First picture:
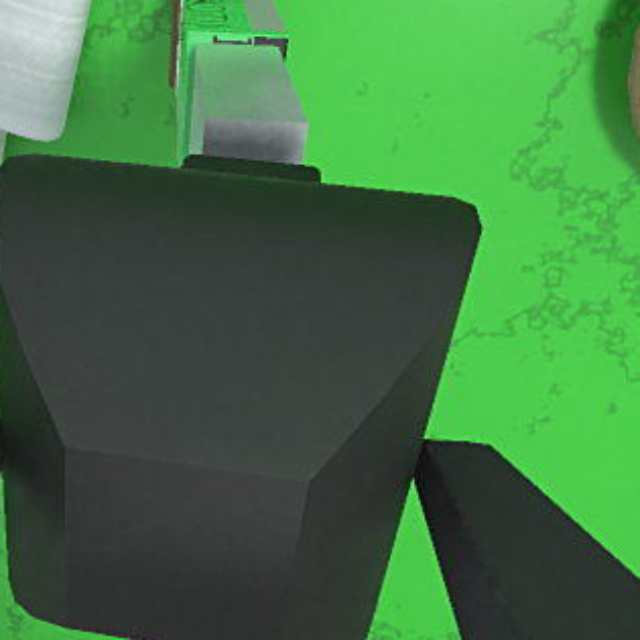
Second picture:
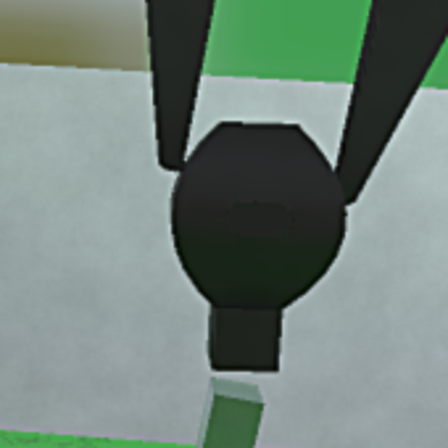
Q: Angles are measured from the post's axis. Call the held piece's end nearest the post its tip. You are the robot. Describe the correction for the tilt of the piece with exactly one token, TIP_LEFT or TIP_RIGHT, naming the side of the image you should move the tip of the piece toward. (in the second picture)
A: TIP_LEFT

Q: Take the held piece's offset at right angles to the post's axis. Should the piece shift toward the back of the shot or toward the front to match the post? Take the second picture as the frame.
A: Toward the back

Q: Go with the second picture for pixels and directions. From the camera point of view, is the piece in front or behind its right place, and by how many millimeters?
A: In front, 4.6 mm

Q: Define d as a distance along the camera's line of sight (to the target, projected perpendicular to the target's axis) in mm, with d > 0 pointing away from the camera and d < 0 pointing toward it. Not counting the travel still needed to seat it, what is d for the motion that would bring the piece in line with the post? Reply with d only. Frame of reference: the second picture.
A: 4.6
